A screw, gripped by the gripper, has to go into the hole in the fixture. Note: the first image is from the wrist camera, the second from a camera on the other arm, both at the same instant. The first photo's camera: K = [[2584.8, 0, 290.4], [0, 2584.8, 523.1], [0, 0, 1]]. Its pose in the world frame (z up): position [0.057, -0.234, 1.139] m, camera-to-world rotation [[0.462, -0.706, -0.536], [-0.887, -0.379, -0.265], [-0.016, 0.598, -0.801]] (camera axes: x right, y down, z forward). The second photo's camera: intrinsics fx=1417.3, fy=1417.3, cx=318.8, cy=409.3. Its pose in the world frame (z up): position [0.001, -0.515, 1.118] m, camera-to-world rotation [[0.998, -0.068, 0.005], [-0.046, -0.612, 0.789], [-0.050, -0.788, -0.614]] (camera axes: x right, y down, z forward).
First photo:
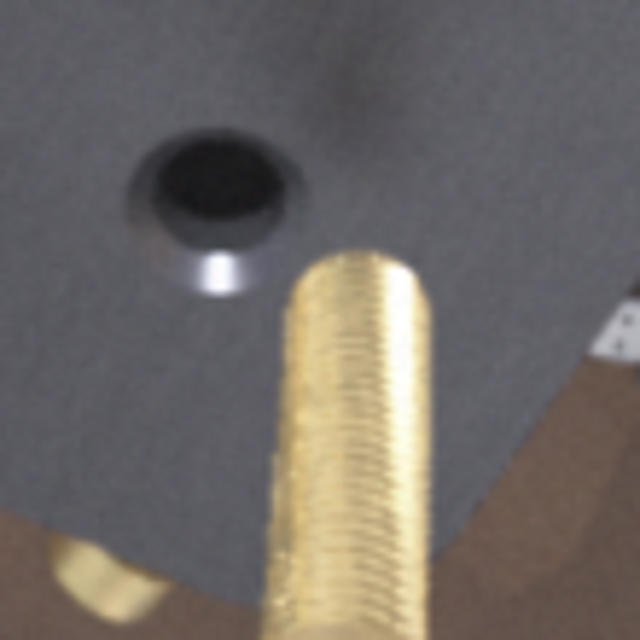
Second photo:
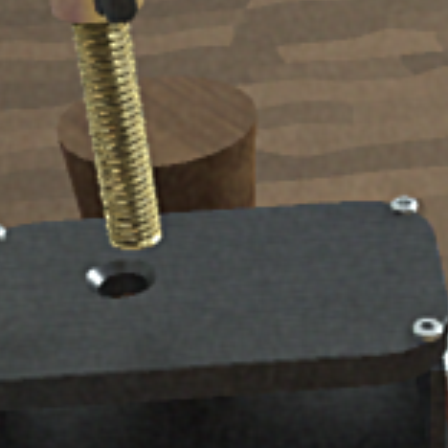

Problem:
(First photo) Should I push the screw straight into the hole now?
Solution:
No. Move the screw 0.0106 m left and 0.0007 m away from the camera. Then guide it straight in.
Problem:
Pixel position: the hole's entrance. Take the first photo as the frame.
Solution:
(218, 211)
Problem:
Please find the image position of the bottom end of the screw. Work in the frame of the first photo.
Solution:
(358, 308)
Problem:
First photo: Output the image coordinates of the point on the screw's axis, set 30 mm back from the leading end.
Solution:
(347, 564)
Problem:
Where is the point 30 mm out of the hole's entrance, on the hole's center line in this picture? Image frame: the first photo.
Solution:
(201, 436)
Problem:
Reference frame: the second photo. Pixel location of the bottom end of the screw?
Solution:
(135, 238)
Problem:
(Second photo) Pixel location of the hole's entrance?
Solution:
(121, 278)
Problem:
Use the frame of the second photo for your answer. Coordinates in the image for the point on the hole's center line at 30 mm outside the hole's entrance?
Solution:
(99, 143)
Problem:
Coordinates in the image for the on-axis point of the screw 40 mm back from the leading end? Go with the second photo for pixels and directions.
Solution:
(102, 35)
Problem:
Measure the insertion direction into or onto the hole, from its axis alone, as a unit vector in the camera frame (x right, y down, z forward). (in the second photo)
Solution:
[0.05, 0.79, 0.61]
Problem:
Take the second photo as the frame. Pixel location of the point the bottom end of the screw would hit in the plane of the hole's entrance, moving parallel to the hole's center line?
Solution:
(145, 301)
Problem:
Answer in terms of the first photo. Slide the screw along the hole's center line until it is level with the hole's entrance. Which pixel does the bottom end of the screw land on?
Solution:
(357, 208)
